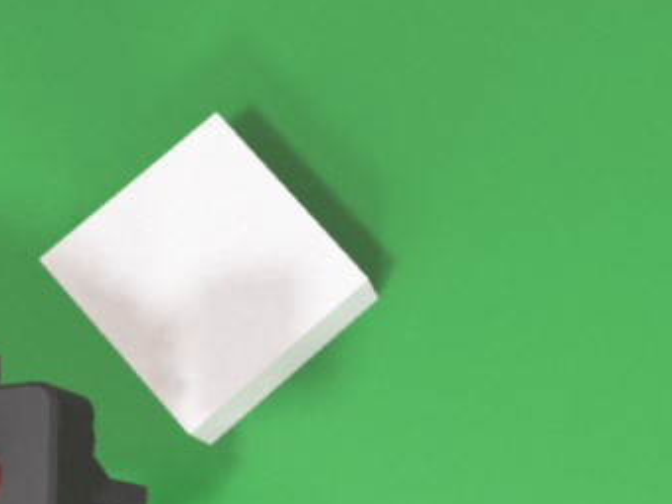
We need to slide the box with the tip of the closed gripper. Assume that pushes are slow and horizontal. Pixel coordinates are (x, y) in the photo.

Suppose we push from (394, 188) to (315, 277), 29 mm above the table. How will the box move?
It slides, and turns clockwise by about 20° (seen from above).
